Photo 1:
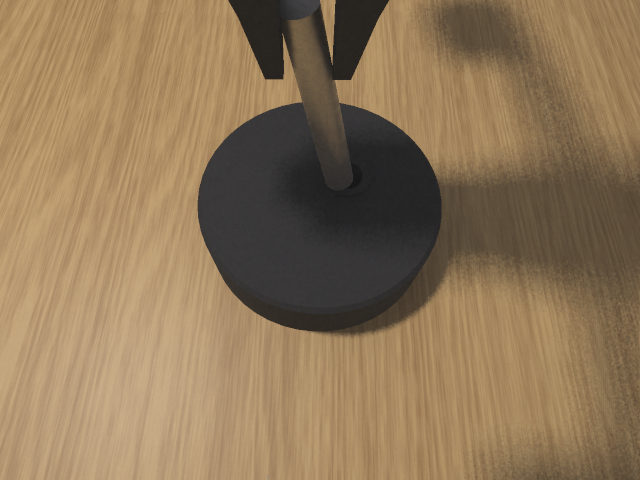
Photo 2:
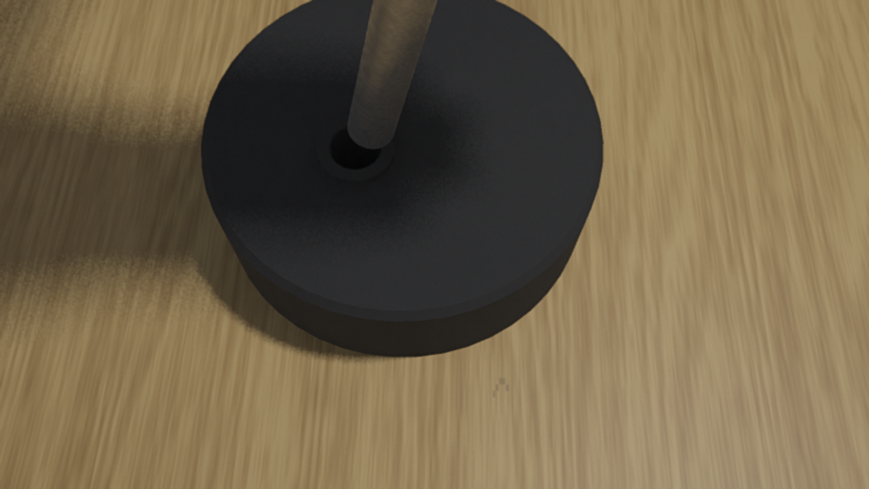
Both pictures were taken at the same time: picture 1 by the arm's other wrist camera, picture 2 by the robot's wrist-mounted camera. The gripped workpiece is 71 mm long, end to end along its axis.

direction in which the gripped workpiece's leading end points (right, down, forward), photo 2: [-0.21, 0.38, 0.90]
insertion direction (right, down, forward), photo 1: [-0.01, 0.43, 0.90]
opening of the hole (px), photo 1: [347, 175]
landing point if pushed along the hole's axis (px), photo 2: [371, 134]
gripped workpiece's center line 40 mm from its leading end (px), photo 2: [402, 9]
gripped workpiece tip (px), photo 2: [371, 128]

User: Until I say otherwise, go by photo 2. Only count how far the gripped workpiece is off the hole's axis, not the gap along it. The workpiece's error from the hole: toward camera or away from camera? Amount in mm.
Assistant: Away from camera, 3 mm.

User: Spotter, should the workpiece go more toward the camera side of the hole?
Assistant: Yes
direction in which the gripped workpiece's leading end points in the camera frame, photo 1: [0.18, 0.46, 0.87]
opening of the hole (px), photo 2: [355, 146]
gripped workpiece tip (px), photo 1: [339, 178]

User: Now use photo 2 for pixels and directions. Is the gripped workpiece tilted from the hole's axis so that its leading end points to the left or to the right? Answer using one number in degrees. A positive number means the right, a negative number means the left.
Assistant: -11

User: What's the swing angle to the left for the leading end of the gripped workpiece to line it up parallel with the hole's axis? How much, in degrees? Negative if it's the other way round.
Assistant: -11
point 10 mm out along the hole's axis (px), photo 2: [351, 121]
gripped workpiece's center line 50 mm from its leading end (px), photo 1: [314, 74]

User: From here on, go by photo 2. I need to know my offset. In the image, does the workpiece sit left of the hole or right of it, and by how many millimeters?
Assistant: Right of it, 4 mm
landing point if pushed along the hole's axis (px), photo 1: [338, 182]

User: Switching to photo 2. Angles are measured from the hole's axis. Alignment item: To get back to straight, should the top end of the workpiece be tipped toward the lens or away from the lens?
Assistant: The top end should be tipped 4° away from the lens.

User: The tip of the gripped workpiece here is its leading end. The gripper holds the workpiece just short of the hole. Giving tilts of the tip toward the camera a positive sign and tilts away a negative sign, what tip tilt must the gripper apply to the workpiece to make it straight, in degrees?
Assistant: +4°

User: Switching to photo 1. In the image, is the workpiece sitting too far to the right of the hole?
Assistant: No
